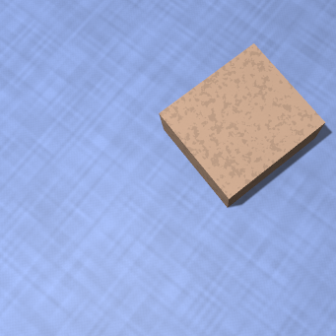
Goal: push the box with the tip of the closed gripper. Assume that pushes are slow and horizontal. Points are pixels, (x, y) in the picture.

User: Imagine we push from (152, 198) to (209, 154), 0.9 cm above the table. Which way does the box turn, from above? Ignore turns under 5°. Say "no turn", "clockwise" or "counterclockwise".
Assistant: no turn
